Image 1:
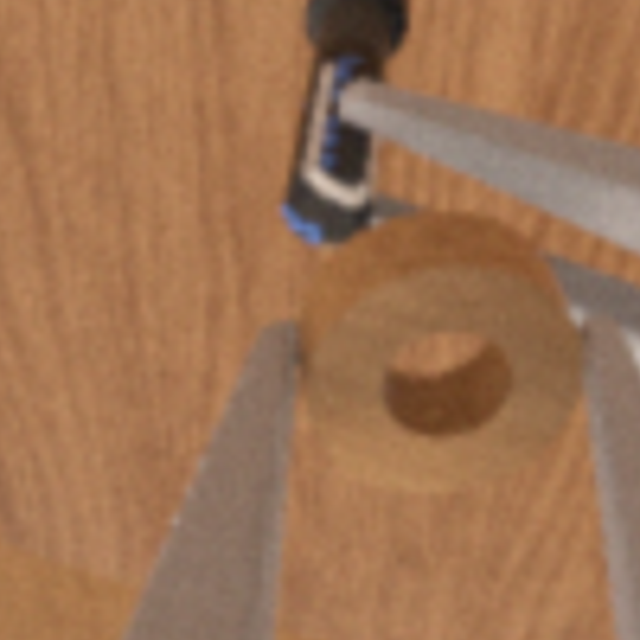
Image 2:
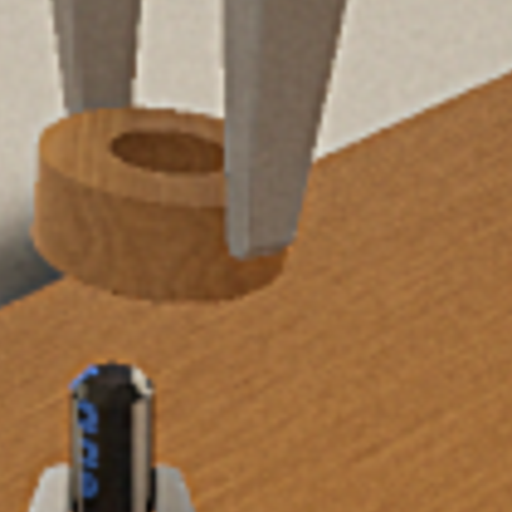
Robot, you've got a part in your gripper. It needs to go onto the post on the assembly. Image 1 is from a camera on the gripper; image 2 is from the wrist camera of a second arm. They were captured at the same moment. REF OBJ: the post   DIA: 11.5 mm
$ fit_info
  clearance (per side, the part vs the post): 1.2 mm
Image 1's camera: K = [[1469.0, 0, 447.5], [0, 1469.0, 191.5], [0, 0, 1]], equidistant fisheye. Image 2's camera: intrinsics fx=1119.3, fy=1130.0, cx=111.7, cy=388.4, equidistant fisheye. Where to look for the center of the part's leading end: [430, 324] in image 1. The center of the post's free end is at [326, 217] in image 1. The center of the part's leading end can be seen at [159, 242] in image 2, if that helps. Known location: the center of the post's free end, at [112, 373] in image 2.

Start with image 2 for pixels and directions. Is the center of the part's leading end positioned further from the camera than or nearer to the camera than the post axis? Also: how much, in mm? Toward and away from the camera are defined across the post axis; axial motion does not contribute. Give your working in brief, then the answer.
Image 2: leading end at [159, 242], post at [112, 373]
Image 1: leading end at [430, 324], post at [326, 217]
Let g be the gap along the axis, d the offset away from image 2's camera, and s the offset to the right in image 2
s ≈ 5.8 mm
In image 2 it looks 15.2 mm out along the axis: 0.92 g + 0.4 d - 0.01 s = 15.2
In image 1 it looks 13.1 mm across the axis (right is positive): -0.94 d + 0.34 s = 13.1
Solving: g = 21.7 mm, d = -11.8 mm
So: 11.8 mm nearer
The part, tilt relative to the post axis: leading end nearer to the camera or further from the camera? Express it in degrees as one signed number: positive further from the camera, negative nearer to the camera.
9
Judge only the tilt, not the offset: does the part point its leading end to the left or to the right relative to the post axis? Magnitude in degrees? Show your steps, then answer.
Leading end at [159, 242]
10 mm back along its center line: [169, 162]
If it were straight, that would be at [161, 158]
The difference has a component of 7.7 px to the right
At about 8.8 px/mm, that's 7.7 / 8.8 = 0.9 mm
Its rear end leans asin(0.9 / 10) = 5° that way, so its leading end points to the left
So: 5° left
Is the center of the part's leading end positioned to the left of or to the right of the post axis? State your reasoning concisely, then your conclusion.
Leading end at [159, 242], post at [112, 373]
Gap along the axis ≈ 21.8 mm
Pushed straight on, it lands at [157, 412]
Its miss has a component of 45.2 px to the right
Scale that way ≈ 7.74 px/mm
Offset = 45.2 / 7.74 = 5.8 mm
So: right
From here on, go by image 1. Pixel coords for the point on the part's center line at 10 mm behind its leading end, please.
[445, 378]
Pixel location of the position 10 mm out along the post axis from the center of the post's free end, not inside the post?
[320, 261]
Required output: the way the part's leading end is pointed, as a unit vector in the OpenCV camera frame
[-0.17, -0.49, 0.85]
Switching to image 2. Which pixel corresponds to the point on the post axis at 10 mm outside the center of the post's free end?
[112, 303]
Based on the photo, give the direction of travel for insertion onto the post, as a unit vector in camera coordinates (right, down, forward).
[0.00, 0.91, 0.41]
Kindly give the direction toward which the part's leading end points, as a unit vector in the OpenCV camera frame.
[-0.08, 0.83, 0.54]
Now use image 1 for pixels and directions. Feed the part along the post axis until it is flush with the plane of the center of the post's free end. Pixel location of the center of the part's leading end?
[432, 222]
